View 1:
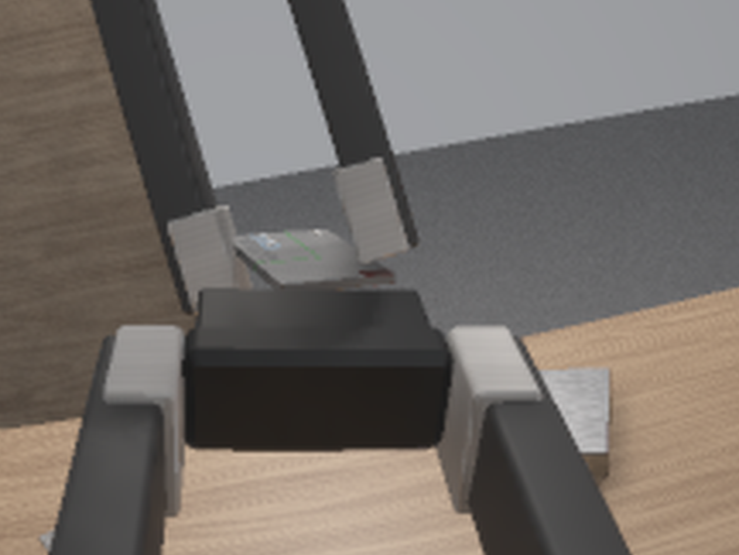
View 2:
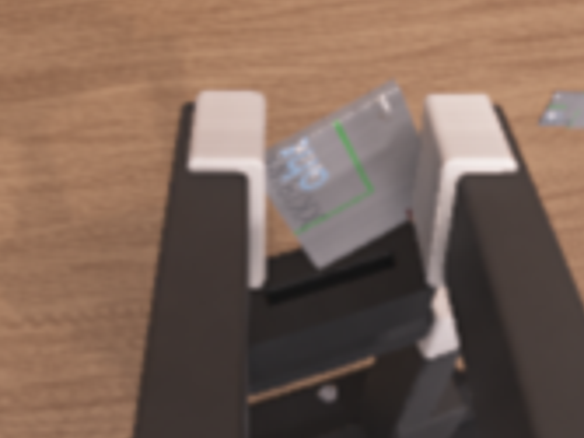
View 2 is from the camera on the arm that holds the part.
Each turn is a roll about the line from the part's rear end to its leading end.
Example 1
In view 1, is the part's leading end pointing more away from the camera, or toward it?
toward
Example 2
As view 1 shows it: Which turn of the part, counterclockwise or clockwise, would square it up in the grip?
counterclockwise
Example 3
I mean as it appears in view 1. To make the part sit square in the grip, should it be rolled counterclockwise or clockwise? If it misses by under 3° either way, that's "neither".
counterclockwise
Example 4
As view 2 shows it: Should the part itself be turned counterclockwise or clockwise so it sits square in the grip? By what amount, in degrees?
clockwise, 22°
